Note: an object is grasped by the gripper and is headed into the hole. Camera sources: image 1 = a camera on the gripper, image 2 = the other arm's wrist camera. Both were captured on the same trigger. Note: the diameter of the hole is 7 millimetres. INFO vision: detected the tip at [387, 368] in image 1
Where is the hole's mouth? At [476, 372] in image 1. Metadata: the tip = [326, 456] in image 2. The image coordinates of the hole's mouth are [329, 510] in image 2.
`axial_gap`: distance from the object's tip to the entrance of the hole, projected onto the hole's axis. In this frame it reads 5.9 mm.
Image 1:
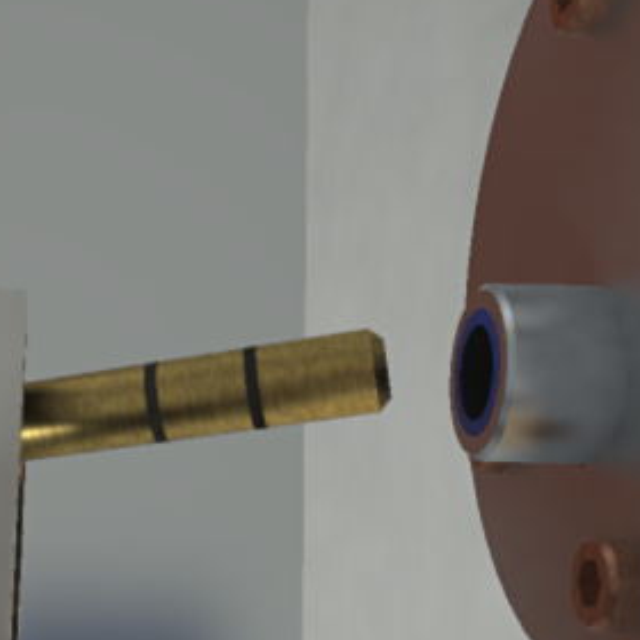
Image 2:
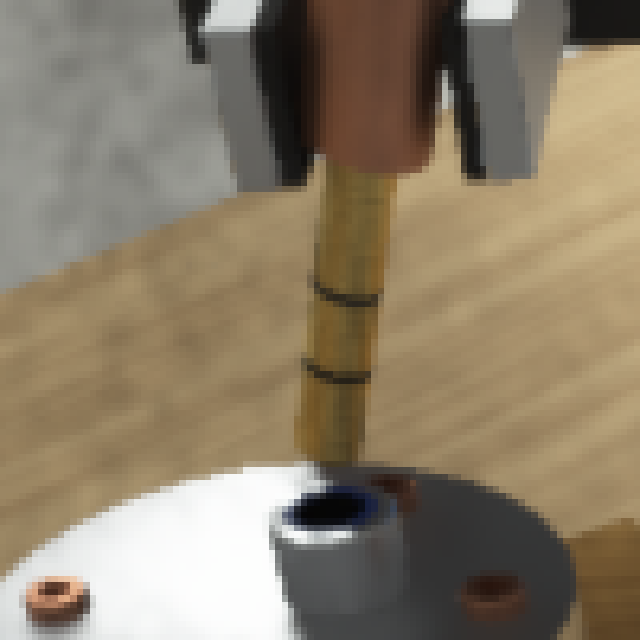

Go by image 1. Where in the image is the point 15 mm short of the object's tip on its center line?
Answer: [184, 398]

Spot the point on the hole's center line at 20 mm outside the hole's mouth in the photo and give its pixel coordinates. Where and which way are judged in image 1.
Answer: [196, 366]

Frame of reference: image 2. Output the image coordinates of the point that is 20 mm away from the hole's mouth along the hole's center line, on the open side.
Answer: [287, 305]

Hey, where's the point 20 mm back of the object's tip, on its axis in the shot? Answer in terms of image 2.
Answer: [351, 252]

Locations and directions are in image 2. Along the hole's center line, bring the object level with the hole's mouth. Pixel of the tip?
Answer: [338, 514]

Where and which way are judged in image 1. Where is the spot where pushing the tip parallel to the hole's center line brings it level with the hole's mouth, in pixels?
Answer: [470, 370]

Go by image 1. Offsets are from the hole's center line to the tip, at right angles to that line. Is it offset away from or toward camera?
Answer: Away

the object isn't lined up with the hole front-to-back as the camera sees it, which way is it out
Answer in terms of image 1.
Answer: back, away from the camera

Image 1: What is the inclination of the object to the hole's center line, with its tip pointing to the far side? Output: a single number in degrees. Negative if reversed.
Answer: -14

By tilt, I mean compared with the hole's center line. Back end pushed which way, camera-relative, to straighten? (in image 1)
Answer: Toward the camera.

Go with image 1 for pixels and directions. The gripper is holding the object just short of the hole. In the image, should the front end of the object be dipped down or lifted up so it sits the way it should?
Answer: down

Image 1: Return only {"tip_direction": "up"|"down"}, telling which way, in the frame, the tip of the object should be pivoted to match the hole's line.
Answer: {"tip_direction": "down"}

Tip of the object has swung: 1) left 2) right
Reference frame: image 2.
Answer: 1
